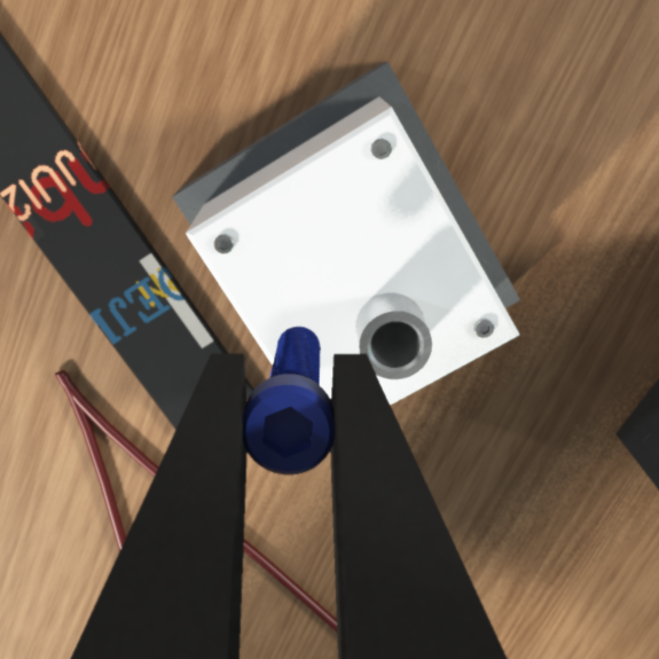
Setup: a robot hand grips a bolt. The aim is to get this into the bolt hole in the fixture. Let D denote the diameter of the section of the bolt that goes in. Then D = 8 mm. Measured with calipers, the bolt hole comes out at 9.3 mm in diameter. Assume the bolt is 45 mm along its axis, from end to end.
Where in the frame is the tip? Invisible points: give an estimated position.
(299, 346)
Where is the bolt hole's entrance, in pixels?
(395, 345)
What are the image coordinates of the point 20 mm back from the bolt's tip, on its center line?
(294, 378)
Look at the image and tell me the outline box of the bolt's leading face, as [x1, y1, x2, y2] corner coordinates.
[277, 325, 320, 367]
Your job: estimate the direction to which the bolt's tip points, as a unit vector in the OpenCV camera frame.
[0.04, -0.21, 0.98]
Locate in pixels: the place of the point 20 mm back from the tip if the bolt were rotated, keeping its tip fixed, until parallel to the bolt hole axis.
(297, 389)
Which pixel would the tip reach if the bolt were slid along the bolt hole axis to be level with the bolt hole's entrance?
(299, 334)
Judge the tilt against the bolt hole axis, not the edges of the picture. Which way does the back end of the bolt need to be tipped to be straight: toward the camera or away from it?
The back end needs to be tipped away from the camera.
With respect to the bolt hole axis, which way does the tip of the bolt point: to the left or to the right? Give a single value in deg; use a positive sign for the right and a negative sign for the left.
0.5
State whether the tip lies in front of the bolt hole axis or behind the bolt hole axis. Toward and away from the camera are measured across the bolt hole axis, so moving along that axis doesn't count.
In front
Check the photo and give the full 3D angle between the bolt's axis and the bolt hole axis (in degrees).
5.6°
